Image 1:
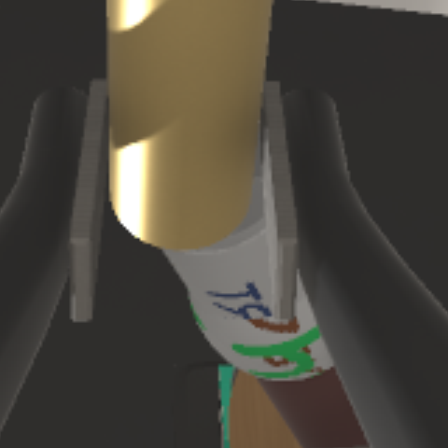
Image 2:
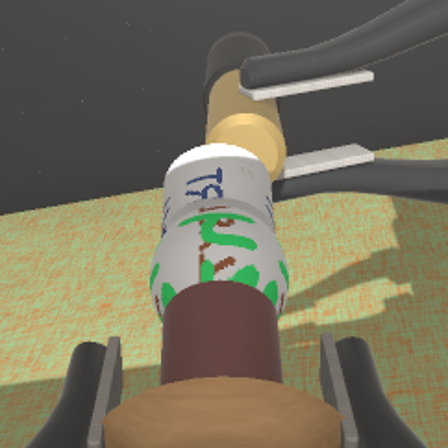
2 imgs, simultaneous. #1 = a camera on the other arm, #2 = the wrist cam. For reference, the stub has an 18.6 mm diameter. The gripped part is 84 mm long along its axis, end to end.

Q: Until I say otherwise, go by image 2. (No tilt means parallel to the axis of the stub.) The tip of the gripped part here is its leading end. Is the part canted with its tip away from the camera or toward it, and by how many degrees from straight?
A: Tip toward the camera, 21°
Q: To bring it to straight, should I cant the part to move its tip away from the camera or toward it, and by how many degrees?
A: Tip away from the camera, 21°
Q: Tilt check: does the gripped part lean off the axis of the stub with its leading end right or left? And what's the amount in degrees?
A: left, 1°
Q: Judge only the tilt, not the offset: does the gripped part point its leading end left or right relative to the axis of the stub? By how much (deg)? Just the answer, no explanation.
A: left, 1°
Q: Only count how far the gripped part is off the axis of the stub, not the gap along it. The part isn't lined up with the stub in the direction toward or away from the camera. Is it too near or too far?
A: Too far
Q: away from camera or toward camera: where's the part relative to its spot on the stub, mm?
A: away from camera, 5.7 mm
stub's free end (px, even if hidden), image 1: (180,197)
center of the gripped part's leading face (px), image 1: (218,176)
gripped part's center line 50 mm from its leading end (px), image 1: (316,347)
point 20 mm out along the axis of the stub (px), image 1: (176,279)
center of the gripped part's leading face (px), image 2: (217,186)
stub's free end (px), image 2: (245,155)
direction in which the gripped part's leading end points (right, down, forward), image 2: [0.00, -0.68, 0.74]
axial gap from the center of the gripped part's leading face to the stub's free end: 4.4 mm
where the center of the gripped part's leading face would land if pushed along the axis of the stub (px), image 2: (217,180)
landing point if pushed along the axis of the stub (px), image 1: (219,157)
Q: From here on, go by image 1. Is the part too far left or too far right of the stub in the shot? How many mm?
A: Right, 4.9 mm
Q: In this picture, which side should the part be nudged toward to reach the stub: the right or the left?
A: It should be nudged toward the left.
